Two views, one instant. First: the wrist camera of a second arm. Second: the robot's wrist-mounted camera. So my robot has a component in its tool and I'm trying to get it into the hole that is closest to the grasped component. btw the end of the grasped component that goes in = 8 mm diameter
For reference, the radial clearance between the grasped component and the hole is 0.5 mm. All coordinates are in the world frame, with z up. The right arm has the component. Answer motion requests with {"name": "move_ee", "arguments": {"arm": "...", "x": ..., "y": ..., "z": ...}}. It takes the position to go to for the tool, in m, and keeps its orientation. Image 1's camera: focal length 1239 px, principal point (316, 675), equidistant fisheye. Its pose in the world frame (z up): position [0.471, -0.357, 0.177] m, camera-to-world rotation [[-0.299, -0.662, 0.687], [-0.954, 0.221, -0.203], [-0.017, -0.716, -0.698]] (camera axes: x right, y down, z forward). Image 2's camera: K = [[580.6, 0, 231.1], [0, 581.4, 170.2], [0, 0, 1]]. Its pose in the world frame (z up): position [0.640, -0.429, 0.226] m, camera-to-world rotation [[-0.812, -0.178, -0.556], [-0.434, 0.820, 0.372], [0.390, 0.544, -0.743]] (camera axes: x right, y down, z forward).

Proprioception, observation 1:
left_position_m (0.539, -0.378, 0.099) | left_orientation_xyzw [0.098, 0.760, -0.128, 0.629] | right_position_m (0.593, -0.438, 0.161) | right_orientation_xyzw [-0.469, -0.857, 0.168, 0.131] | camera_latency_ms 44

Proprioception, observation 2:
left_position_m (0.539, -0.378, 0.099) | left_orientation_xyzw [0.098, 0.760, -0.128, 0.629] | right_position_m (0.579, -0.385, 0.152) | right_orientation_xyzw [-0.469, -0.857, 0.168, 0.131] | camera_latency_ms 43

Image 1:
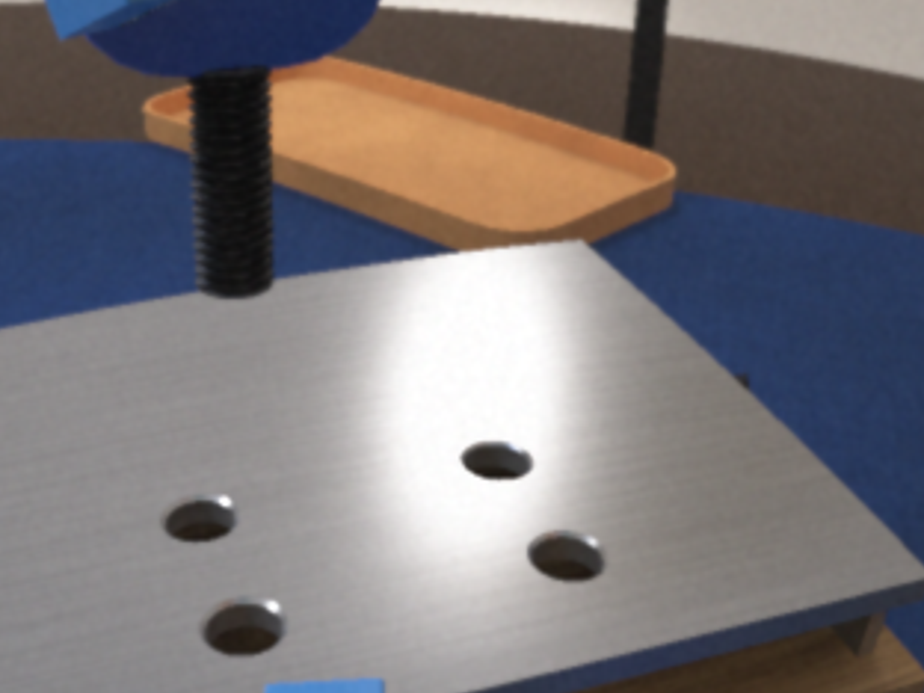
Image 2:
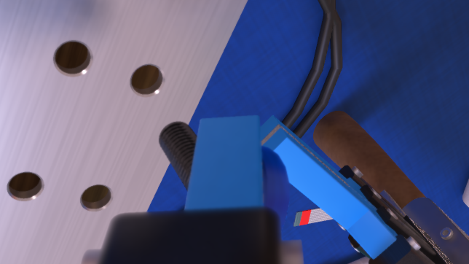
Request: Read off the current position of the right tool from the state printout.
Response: (0.579, -0.385, 0.152)

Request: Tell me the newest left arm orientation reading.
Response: [0.098, 0.760, -0.128, 0.629]
